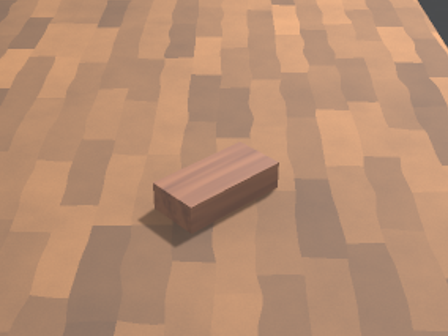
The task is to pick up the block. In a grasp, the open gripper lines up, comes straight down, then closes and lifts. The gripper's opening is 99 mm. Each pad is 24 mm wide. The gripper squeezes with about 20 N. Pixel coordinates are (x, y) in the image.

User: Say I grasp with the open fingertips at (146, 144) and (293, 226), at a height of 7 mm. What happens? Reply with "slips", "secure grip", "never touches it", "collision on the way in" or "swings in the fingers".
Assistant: secure grip
